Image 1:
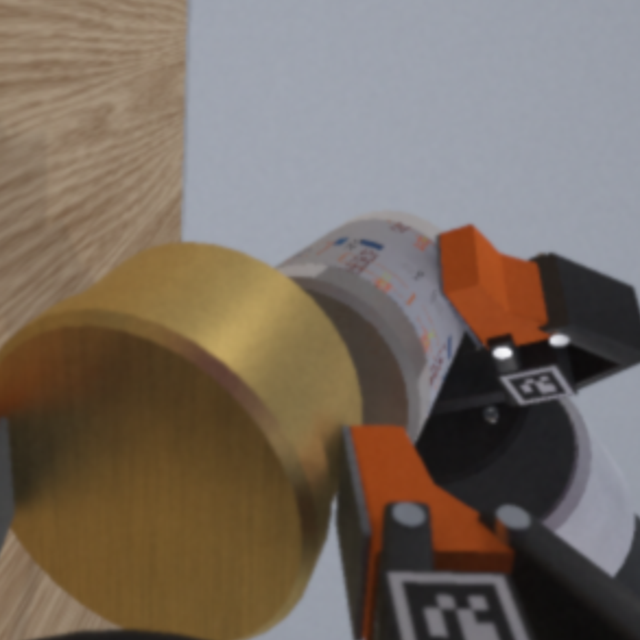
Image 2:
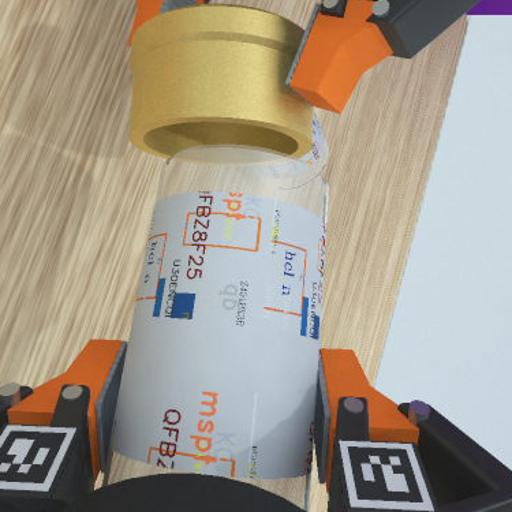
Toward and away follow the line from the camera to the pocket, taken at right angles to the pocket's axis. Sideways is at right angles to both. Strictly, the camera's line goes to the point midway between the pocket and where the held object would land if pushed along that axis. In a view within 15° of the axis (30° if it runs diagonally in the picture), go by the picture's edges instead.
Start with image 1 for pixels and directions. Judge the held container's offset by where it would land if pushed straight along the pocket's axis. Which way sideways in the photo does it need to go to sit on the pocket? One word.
left

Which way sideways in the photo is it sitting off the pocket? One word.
right

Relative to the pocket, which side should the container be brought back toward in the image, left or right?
Left

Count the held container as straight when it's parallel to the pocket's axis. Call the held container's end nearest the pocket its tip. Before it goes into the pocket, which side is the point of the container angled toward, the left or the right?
It's angled toward the left.

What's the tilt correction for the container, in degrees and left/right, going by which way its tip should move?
5° right

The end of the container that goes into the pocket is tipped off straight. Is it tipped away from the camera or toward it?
toward

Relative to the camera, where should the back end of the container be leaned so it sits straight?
Toward the camera

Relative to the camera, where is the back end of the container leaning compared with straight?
Away from the camera
